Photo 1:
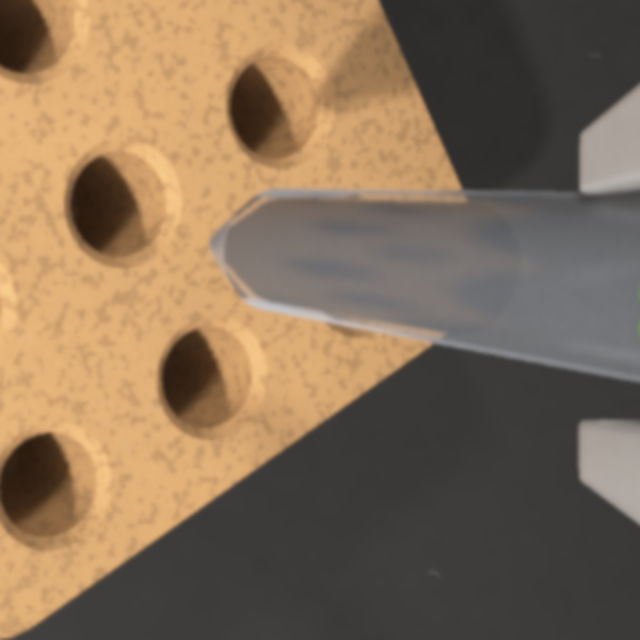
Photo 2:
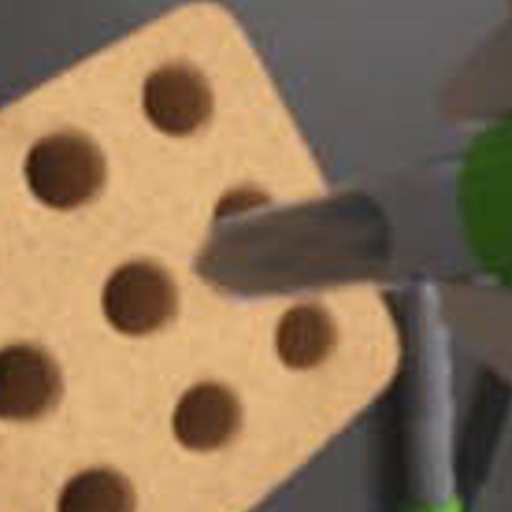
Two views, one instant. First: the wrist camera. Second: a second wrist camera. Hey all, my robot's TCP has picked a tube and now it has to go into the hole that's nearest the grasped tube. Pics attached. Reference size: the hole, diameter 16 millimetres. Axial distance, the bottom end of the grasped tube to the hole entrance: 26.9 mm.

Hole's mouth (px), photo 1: [123, 203]

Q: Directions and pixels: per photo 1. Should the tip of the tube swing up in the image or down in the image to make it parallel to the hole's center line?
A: Down

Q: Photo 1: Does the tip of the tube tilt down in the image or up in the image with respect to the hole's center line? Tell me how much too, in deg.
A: Up, 4°
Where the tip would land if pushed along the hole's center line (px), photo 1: [128, 247]
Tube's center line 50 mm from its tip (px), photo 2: [387, 231]
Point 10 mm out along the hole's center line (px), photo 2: [161, 301]

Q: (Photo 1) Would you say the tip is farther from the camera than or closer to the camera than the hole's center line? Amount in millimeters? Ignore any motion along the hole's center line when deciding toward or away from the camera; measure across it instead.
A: Farther, 0.3 mm

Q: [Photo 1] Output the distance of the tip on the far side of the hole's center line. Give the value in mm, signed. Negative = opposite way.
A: 0.3

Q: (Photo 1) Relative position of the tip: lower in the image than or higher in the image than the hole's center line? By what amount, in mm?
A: Lower, 6.5 mm

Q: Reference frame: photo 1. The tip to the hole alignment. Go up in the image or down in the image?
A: Up
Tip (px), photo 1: [221, 244]
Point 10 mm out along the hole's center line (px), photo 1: [154, 200]
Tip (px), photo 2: [199, 266]
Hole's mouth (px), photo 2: [139, 300]
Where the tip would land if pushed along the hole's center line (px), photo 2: [134, 269]
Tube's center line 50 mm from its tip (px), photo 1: [513, 274]

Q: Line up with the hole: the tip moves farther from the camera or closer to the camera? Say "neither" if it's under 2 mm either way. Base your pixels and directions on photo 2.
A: neither

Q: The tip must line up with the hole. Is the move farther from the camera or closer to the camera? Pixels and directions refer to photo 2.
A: Farther
